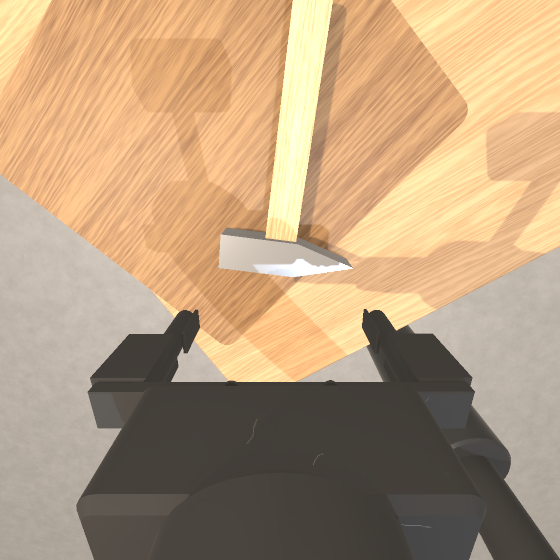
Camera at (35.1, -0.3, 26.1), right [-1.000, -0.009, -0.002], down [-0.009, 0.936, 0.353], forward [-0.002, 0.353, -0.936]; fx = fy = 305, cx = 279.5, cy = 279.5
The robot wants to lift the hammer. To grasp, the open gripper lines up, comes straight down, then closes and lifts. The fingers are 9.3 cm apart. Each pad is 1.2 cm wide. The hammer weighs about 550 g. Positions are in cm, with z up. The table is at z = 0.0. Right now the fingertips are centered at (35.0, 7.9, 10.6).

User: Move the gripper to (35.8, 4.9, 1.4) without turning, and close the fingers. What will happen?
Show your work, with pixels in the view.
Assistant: Open fingertips: (214, 232) and (328, 232)
Their height above the table: 1.4 cm
Way in: clear.
The fingers overlap it by 1.4 cm from their tips.
Width at the pads: 6.0 cm
Once gripped, the pads press on it about 10° from head-on.
Weight: about 550 g
Center of mass: (275, 244), 1.4 cm horizontally from the middle of where it's gripped
The pads can hold that.
Answer: It's held firmly, and lifts cleanly.

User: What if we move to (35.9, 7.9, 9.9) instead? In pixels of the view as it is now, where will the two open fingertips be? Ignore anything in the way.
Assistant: (185, 313) and (343, 312)

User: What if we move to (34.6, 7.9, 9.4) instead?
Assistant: (210, 308) and (364, 308)
